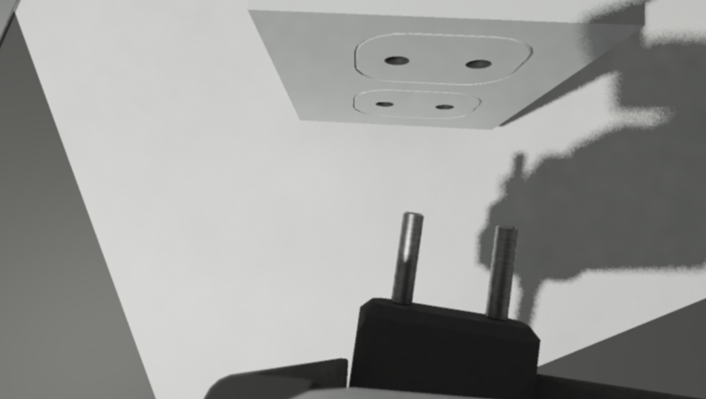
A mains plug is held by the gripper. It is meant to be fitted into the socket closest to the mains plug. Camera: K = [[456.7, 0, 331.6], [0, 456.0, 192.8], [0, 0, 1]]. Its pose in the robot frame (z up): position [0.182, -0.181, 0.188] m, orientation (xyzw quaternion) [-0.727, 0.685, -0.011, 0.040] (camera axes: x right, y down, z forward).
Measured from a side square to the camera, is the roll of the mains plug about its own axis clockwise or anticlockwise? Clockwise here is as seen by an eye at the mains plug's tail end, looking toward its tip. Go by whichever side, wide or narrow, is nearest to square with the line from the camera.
clockwise
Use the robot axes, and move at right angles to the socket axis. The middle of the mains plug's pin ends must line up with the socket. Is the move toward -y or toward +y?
+y
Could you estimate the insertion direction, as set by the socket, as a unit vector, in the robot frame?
[1.00, 0.00, 0.00]
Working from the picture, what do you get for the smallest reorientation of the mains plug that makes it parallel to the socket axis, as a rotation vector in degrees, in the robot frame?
[0, 0, 5]
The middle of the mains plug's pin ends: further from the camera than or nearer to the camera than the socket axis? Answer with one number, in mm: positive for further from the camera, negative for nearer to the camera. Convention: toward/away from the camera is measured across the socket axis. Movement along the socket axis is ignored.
-10.0
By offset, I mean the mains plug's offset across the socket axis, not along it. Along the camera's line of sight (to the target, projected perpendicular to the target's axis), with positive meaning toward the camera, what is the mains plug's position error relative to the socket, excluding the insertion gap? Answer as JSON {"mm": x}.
{"mm": 10.0}
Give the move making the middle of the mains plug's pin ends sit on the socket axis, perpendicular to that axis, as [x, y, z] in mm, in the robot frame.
[0.0, 4.2, -11.0]
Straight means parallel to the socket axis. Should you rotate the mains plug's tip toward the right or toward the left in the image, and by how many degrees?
Toward the left, 5°
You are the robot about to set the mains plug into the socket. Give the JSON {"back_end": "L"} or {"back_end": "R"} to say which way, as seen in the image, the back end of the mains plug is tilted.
{"back_end": "L"}
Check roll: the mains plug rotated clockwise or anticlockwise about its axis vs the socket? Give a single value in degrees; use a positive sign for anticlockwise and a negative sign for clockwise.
1
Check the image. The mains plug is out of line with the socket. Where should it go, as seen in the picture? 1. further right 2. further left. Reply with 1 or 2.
2
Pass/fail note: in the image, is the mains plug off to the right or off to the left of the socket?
Off to the right
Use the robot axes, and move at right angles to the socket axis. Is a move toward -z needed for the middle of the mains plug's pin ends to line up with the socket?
yes
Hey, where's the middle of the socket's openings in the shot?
(437,62)
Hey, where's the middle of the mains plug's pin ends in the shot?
(460,219)
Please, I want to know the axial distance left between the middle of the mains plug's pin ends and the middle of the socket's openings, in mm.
36.8 mm
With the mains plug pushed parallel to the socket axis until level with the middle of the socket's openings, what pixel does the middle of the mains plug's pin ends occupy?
(467,44)
